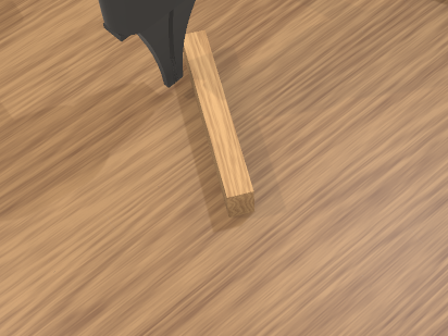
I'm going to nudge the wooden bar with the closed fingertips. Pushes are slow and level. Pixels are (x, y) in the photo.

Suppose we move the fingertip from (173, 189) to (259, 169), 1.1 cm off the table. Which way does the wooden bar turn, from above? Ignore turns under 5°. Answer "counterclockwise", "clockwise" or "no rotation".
counterclockwise
